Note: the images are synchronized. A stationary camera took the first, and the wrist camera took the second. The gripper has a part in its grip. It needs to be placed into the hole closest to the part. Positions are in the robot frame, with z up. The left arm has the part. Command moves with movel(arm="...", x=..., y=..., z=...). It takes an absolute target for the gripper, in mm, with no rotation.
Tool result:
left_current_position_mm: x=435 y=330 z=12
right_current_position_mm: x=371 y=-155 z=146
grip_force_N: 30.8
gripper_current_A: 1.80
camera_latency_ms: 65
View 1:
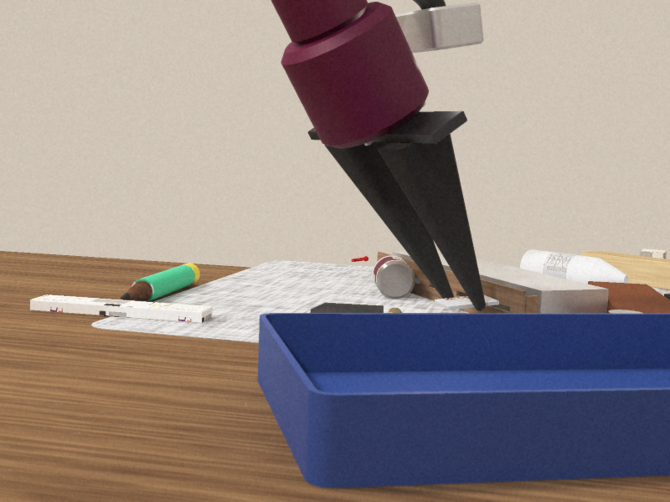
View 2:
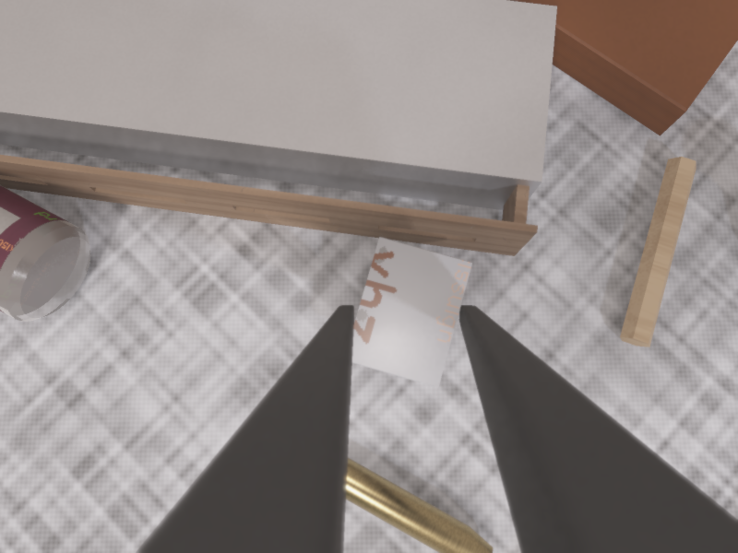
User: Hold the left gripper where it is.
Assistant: movel(arm="left", x=435, y=330, z=12)
